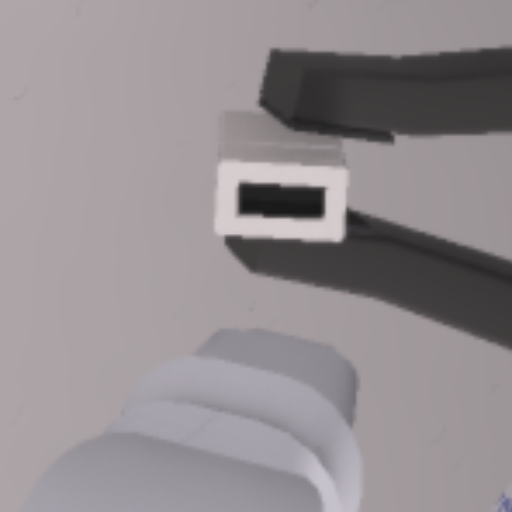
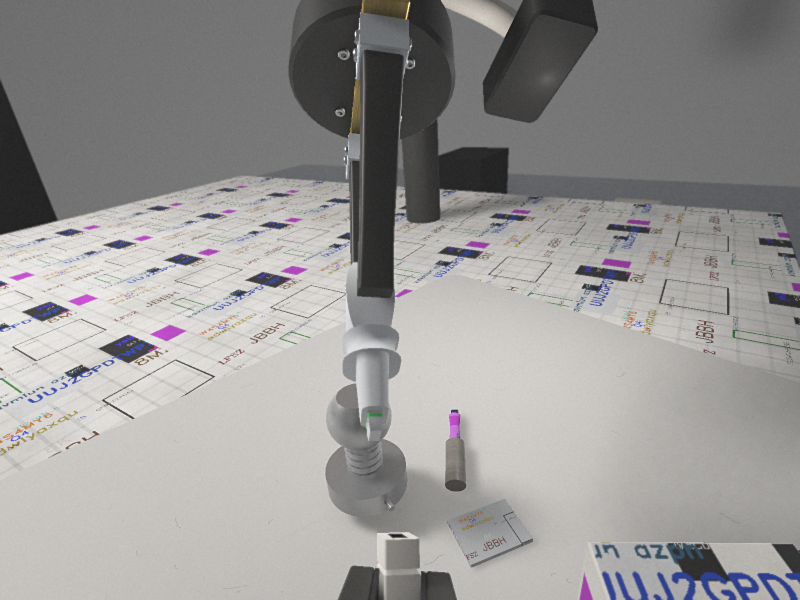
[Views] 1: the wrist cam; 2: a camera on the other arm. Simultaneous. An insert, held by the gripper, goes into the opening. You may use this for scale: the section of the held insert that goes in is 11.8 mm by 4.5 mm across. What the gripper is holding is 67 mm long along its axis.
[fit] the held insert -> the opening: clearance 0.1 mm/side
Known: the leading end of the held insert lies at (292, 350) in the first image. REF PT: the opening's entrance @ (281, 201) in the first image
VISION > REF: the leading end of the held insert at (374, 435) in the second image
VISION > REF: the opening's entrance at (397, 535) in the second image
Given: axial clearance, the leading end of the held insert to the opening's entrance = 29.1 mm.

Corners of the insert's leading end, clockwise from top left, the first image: (256, 327), (332, 345), (329, 374), (252, 355)
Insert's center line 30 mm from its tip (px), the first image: (224, 487)
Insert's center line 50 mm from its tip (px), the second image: (369, 309)
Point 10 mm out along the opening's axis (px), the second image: (396, 499)
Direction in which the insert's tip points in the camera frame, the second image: [0.08, 0.80, -0.59]
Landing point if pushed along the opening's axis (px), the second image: (373, 536)
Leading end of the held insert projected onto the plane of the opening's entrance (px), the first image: (285, 253)
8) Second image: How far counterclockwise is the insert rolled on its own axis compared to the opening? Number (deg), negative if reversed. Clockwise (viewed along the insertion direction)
-3
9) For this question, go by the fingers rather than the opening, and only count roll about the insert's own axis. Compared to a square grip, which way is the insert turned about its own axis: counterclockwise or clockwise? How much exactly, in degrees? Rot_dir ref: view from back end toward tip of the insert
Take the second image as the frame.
Clockwise, 3°
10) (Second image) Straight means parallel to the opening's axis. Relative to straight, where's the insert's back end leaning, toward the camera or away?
It's leaning away from the camera.
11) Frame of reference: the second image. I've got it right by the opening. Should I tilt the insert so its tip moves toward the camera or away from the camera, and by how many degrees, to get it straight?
Tip away from the camera, 15°
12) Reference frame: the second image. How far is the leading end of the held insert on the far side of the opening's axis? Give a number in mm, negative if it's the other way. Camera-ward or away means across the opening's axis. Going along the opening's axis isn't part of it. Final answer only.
-2
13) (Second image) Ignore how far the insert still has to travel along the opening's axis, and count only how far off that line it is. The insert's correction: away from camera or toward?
Away from the camera.
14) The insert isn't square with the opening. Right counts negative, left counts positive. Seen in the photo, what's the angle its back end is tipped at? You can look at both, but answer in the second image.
4°
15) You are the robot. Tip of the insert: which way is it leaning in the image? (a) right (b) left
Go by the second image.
a
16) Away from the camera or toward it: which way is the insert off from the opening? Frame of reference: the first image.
away
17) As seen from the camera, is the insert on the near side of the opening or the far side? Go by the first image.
far
